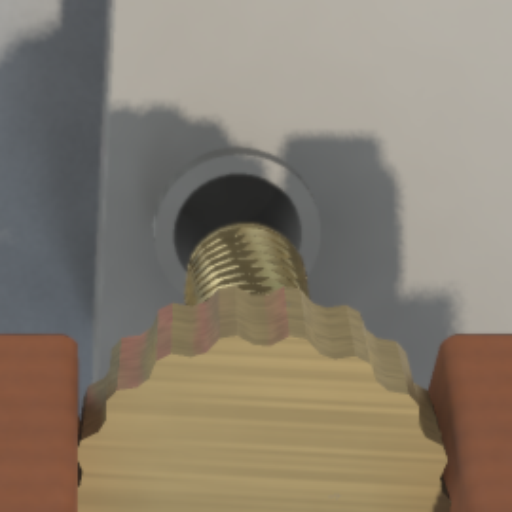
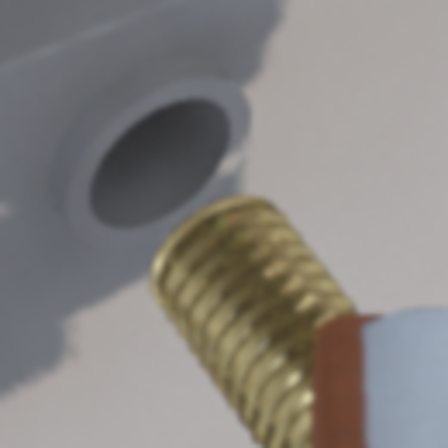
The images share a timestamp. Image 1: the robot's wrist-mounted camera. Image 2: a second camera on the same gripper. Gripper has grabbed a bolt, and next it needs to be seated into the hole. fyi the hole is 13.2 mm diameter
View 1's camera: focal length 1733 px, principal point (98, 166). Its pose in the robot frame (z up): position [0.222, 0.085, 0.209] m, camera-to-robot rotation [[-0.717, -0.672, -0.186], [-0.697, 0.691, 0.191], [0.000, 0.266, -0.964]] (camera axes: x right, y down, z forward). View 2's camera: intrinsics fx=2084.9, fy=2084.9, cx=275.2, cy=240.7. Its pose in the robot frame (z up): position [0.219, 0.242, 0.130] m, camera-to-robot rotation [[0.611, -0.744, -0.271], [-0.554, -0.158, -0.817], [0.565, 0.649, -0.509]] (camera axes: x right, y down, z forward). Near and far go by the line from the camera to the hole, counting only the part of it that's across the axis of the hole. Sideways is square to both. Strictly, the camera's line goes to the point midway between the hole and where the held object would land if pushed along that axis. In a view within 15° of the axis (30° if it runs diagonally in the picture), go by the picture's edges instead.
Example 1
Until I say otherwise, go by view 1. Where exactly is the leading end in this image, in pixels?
(245, 276)
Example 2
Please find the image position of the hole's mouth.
(237, 235)
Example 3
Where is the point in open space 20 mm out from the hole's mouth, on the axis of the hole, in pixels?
(254, 301)
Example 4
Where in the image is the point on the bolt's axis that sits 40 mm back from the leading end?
(258, 488)
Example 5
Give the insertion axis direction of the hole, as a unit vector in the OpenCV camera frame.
[0.00, -0.27, 0.96]
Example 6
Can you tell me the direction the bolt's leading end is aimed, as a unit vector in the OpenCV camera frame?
[0.05, -0.35, 0.94]
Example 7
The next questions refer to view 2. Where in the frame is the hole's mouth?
(161, 164)
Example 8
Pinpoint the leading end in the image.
(214, 251)
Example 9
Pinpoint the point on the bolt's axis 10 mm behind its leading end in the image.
(280, 339)
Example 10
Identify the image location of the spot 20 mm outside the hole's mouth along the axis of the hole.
(307, 336)
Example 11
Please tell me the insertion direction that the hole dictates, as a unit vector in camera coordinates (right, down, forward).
[-0.57, -0.65, 0.51]
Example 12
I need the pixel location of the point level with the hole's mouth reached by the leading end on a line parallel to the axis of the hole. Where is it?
(147, 171)
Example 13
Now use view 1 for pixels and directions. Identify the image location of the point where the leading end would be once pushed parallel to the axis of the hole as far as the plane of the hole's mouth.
(237, 246)
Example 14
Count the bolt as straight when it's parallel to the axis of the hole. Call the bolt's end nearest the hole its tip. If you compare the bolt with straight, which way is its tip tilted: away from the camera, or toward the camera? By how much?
Toward the camera, 4 degrees
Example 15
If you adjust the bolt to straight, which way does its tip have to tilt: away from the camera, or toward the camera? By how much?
Away from the camera, 4 degrees
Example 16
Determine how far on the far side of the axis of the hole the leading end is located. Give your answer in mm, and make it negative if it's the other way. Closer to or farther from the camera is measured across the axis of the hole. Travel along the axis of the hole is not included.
1
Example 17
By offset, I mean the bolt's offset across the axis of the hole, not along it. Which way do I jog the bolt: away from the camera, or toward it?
toward
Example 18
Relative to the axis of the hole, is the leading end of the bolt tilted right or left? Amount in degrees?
right, 4°
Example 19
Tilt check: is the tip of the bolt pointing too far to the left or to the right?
right
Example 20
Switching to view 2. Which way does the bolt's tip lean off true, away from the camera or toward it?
Away
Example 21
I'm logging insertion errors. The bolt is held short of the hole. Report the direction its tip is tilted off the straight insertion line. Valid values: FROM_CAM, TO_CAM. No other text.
FROM_CAM
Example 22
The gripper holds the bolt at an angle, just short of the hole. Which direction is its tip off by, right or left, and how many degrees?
Right, 3 degrees
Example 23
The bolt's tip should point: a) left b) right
a
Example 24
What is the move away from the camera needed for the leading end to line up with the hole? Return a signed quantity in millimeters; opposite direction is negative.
0
